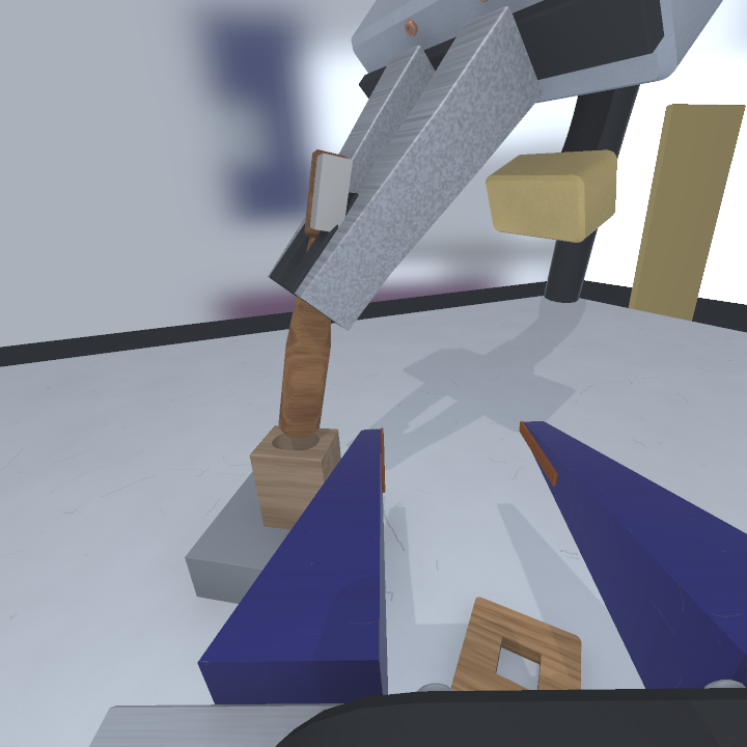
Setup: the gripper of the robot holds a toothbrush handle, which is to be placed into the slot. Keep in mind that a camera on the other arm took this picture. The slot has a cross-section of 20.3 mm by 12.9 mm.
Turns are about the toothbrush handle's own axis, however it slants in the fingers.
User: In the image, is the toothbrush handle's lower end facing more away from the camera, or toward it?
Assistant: away

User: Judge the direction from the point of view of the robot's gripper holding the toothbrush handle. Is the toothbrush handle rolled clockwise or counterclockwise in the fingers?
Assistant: clockwise

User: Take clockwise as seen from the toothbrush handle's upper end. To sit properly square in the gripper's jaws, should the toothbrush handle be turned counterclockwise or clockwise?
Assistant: counterclockwise
